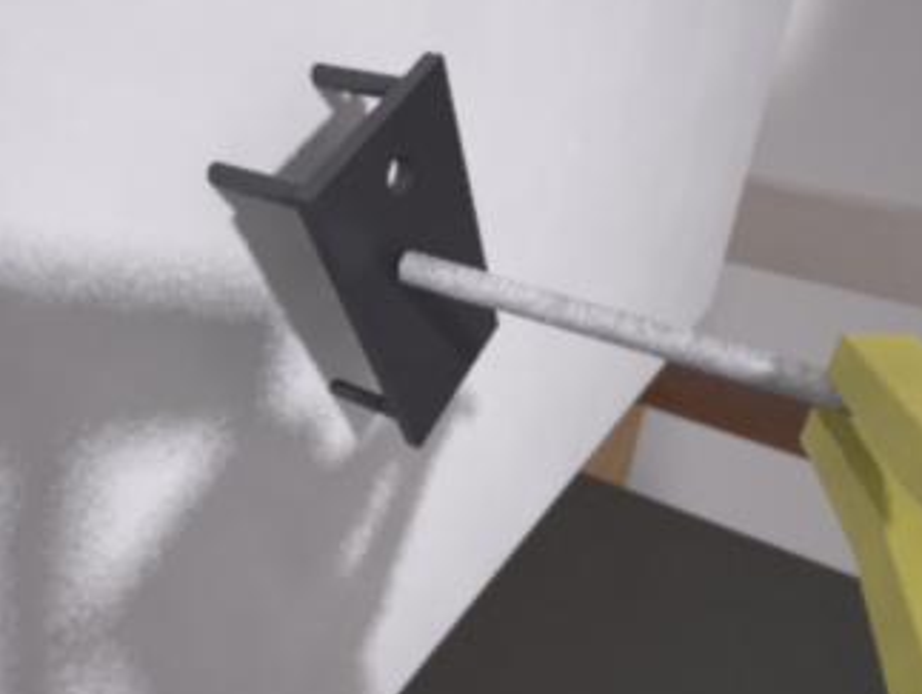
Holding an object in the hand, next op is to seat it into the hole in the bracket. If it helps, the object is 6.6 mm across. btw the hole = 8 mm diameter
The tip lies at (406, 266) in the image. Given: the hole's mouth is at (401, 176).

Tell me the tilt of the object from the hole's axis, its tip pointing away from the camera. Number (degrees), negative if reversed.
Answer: -10
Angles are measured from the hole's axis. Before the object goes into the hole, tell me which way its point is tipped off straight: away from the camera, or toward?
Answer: Toward
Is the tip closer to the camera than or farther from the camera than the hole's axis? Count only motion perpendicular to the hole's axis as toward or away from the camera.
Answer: farther
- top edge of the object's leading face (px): (410, 250)
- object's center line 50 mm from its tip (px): (643, 335)
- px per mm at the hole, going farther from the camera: 2.9
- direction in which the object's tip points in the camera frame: [-0.92, -0.30, 0.23]
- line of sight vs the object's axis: 68°
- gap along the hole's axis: 2.7 mm
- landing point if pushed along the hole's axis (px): (395, 263)
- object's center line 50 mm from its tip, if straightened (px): (637, 334)
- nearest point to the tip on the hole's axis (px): (412, 178)
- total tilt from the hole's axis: 10°
